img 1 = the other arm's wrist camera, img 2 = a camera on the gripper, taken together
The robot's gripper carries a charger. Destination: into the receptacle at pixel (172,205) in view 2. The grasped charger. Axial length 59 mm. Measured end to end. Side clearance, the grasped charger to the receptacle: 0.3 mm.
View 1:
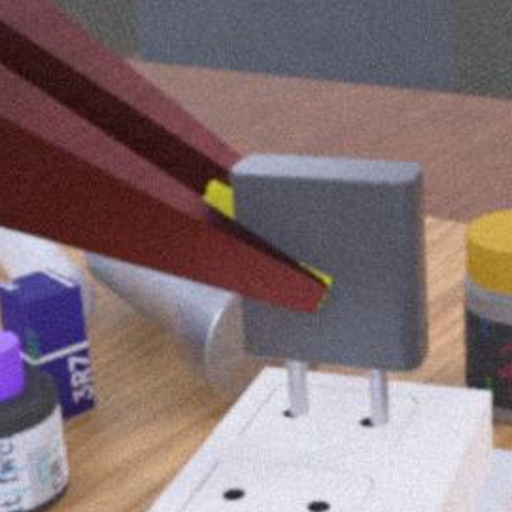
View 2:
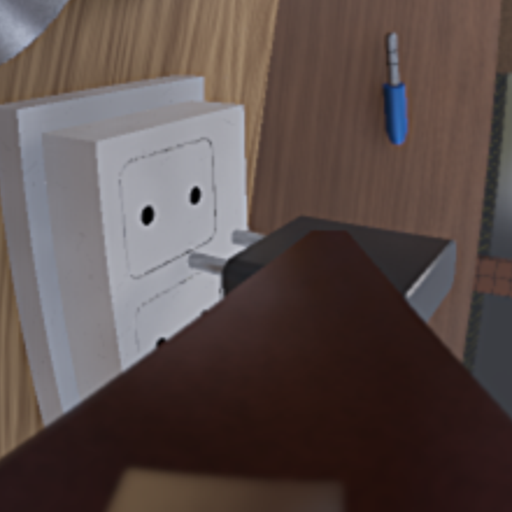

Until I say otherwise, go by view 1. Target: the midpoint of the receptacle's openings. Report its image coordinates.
(330, 417)

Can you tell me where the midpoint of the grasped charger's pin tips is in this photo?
(340, 417)

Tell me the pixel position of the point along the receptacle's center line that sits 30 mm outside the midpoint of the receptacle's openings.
(323, 299)

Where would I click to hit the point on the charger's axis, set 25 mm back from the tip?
(333, 315)

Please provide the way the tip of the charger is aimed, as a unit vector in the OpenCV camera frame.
[0.06, 0.94, 0.33]

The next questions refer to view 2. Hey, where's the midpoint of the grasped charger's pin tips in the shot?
(213, 247)

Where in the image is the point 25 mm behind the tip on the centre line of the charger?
(298, 266)

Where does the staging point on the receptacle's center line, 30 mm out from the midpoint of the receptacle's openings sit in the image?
(273, 224)

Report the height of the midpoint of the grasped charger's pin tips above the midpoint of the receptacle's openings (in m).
0.0074

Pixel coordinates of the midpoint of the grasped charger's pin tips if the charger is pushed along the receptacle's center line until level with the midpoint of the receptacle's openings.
(191, 242)

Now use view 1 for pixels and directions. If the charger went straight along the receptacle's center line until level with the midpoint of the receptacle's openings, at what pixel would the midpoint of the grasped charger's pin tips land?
(341, 447)

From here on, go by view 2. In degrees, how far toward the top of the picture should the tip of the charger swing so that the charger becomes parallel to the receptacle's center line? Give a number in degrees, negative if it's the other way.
-1

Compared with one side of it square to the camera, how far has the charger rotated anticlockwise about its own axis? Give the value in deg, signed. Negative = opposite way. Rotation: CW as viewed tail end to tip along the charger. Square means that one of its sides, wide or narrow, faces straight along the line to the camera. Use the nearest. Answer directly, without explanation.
+26

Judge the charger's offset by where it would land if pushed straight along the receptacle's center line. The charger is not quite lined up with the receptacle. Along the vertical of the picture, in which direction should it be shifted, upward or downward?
Upward

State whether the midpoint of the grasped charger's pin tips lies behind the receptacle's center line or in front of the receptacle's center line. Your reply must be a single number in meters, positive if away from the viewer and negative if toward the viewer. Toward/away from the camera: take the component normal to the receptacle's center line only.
+0.0111
